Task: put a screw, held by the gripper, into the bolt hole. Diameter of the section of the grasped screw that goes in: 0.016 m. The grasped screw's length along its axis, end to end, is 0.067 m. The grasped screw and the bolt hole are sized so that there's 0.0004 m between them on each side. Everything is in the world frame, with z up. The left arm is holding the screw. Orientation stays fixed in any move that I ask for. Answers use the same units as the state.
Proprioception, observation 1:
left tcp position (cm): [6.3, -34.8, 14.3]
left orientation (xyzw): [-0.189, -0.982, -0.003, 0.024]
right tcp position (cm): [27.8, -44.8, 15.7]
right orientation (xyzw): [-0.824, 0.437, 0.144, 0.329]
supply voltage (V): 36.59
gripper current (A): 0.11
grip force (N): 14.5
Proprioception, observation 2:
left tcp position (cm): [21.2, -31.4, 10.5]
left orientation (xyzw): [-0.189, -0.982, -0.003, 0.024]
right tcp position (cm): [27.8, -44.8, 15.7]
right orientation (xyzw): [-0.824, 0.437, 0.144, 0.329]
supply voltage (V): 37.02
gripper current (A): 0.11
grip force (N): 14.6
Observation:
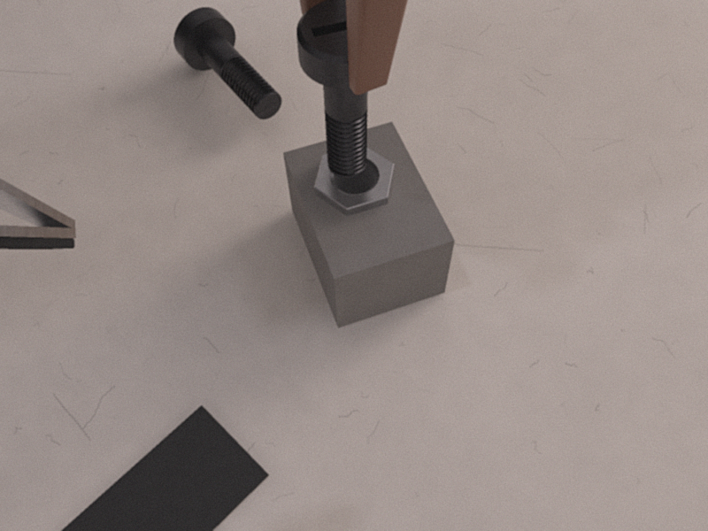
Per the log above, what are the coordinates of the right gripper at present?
[27.8, -44.8, 15.7]

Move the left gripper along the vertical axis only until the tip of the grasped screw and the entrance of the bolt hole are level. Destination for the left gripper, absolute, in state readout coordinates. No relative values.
[21.2, -31.4, 10.3]

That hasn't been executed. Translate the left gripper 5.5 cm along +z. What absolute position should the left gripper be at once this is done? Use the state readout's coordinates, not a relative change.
[21.2, -31.4, 16.0]
